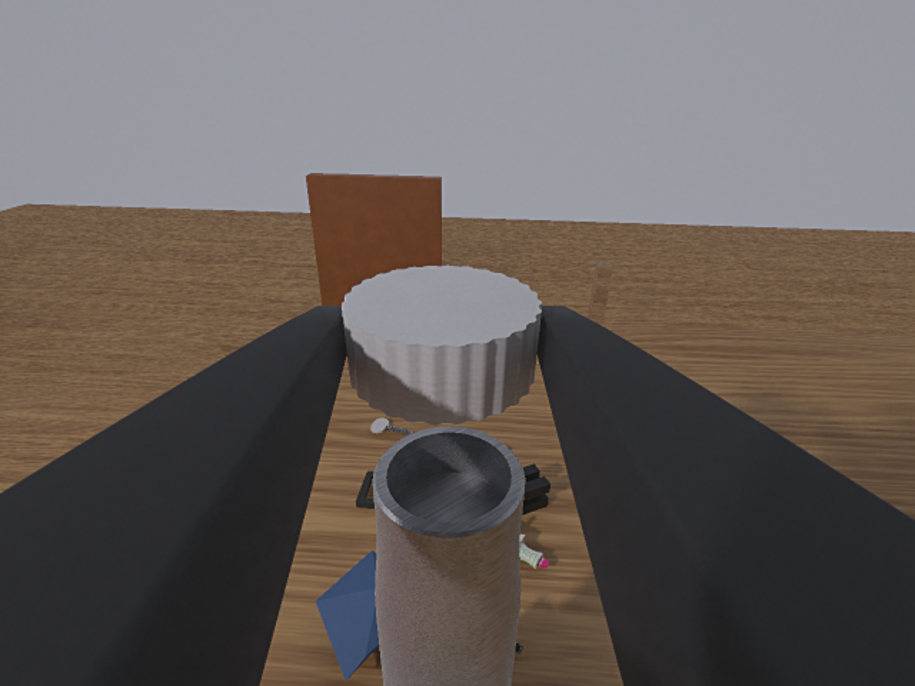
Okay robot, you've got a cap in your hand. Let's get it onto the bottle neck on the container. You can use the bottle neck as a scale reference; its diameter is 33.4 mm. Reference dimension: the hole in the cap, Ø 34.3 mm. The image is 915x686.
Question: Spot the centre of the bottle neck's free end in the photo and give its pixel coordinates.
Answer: (449, 472)
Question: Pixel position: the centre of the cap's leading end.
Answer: (442, 367)
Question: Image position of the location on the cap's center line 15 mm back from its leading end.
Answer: (442, 302)
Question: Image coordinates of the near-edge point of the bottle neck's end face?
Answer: (449, 532)
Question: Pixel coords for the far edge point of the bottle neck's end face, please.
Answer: (448, 426)
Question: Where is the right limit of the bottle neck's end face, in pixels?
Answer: (521, 472)
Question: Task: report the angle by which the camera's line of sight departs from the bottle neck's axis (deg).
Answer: 46°
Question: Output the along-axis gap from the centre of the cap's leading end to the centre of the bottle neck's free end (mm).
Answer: 22 mm
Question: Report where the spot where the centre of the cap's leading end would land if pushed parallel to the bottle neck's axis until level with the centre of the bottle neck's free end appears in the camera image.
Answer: (442, 447)
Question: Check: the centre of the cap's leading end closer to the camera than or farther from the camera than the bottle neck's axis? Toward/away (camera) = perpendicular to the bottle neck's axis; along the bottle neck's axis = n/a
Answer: Farther
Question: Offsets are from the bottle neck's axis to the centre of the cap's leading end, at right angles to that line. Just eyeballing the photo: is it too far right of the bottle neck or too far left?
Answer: It's too far left.
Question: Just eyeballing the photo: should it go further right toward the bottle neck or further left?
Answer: It should go further right.
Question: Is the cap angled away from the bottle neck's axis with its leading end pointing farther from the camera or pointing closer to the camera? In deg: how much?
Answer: 0°
